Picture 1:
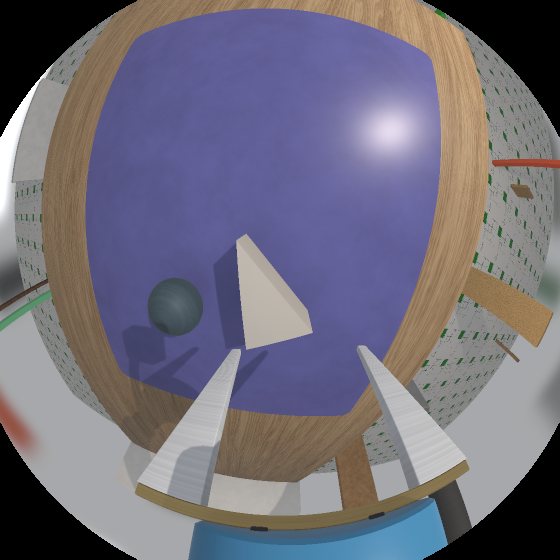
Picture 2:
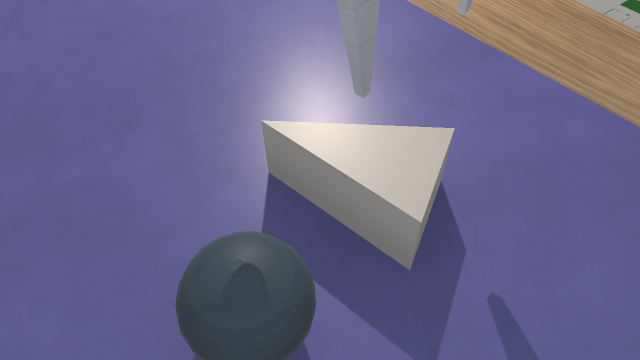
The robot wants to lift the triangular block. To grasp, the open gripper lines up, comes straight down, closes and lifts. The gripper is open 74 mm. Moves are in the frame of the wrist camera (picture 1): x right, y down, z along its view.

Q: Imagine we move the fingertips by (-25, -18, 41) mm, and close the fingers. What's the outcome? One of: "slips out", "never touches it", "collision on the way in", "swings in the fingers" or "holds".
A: never touches it

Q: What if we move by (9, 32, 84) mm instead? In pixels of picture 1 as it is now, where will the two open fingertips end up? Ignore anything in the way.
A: (265, 351) and (334, 349)

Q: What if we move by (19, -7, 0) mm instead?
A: (270, 341) and (382, 335)

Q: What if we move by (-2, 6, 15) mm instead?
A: (242, 351) and (346, 348)

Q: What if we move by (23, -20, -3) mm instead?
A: (278, 323) and (392, 317)
